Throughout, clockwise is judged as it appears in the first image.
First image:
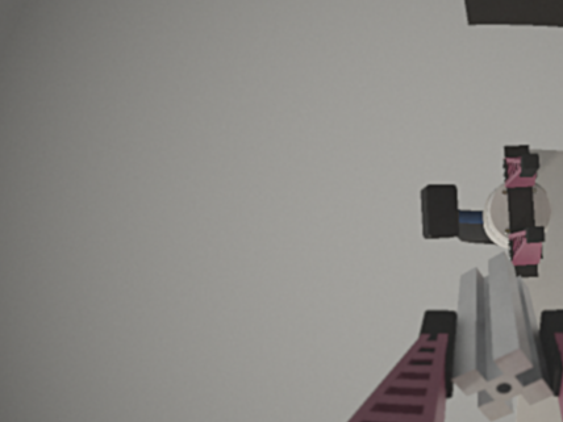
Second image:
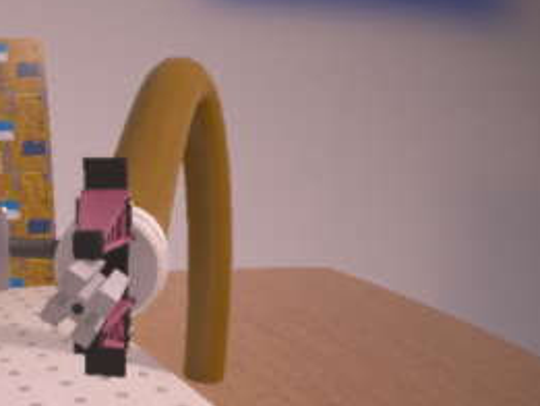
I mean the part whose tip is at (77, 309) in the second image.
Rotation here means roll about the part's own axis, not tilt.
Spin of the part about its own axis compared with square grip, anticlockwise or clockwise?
Anticlockwise

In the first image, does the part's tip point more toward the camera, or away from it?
Away
